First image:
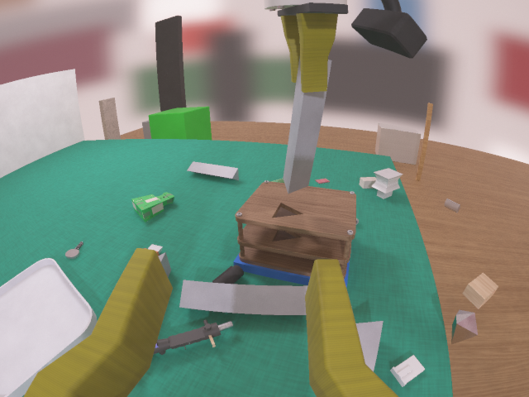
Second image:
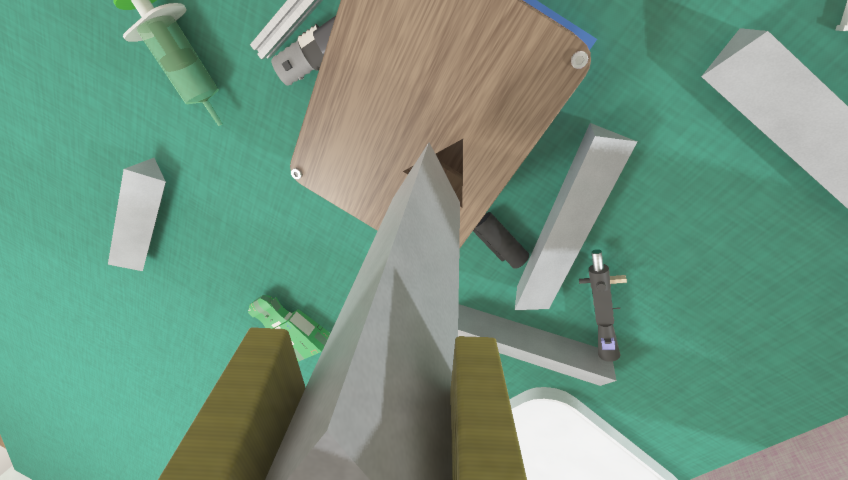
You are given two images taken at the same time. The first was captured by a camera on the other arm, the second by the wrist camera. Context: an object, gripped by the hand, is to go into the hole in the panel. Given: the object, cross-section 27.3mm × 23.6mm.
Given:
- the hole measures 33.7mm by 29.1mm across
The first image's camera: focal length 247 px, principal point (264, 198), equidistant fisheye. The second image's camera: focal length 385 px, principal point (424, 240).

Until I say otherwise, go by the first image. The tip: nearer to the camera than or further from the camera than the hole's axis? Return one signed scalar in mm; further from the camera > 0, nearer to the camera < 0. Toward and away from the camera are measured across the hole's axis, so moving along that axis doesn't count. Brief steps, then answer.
The first image: tip at (293, 185), hole at (285, 211)
The second image: tip at (427, 181), hole at (442, 173)
Let g be the gap along the axis, d the offset away from the first image's camera, and s the offset to the right in the first image
s ≈ 7.0 mm
In the first image it looks 25.1 mm out along the axis: 0.87 g + 0.5 d - 0.01 s = 25.1
In the second image it looks -3.3 mm across the axis (right is positive): -0.97 d - 0.25 s = -3.3
Solving: g = 28.0 mm, d = 1.6 mm
Answer: 1.6
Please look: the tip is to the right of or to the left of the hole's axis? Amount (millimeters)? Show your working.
Tip at (293, 185), hole at (285, 211)
Gap along the axis ≈ 28.2 mm
Pushed straight in, it lands at (292, 210)
Its miss has a component of 6.8 px to the right
Scale that way ≈ 0.97 px/mm
Offset = 6.8 / 0.97 = 7.0 mm
Answer: Right, 7.0 mm
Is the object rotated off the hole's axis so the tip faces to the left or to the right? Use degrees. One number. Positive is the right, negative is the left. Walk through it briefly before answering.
Tip at (293, 185)
50 mm back along its center line: (301, 139)
If it were straight, that would be at (294, 135)
The difference has a component of 6.4 px to the right
At about 1.11 px/mm, that's 6.4 / 1.11 = 5.8 mm
Its tail end leans asin(5.8 / 50) = 7° that way, so its tip points to the left
Answer: -7
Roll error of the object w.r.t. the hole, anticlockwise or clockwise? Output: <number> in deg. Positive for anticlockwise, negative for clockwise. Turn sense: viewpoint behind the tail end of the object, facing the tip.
26
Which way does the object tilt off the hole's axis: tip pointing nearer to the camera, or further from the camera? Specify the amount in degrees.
Further, 9°
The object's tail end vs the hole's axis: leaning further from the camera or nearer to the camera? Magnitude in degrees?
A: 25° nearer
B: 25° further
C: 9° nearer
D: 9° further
C
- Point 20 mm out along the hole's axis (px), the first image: (285, 193)
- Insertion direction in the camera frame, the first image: [0.02, 0.89, 0.45]
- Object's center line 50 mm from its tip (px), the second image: (412, 237)
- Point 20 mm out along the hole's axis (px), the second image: (431, 190)
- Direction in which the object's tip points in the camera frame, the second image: [0.09, -0.45, 0.89]
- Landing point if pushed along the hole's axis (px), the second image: (443, 158)
